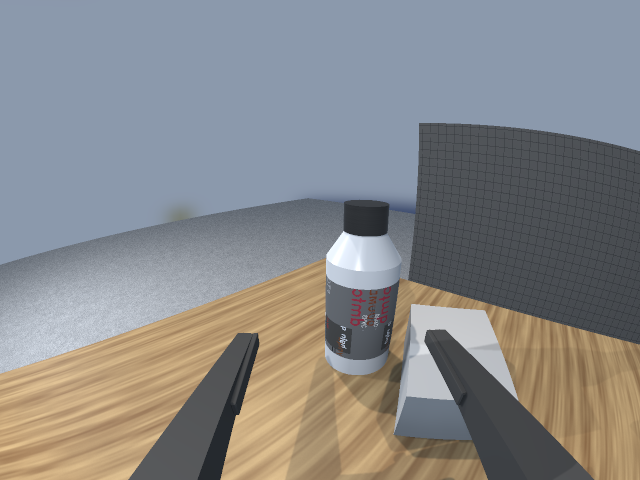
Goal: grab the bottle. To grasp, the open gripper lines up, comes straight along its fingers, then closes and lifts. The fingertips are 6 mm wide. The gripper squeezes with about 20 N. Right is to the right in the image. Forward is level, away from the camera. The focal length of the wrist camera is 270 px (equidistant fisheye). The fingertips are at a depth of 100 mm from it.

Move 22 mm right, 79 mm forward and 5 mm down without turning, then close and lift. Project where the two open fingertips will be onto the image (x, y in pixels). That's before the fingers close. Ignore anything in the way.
[317, 271] and [414, 270]

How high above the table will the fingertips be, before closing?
70 mm

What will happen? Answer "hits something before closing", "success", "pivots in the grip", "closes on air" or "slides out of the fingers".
success

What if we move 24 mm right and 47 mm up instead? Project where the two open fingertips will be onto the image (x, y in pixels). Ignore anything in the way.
[321, 221] and [498, 224]

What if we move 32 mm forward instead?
[271, 299] and [404, 298]

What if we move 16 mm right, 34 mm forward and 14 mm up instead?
[303, 272] and [436, 270]

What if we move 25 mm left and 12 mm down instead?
[207, 355] and [363, 361]
